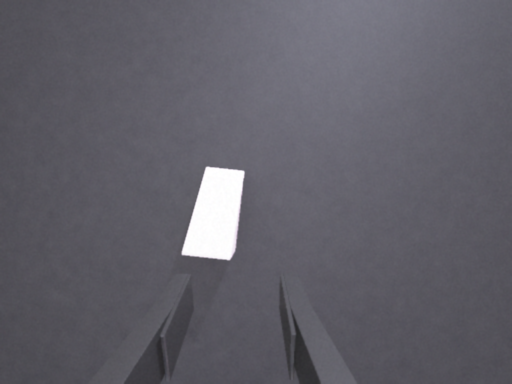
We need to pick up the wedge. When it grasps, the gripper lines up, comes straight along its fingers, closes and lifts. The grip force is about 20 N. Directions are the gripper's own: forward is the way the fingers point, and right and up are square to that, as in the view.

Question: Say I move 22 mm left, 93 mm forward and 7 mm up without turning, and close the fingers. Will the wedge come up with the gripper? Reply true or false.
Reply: true

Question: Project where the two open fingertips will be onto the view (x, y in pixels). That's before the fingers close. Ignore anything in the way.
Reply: (193, 218) and (244, 218)

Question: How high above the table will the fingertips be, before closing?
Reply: 11 mm
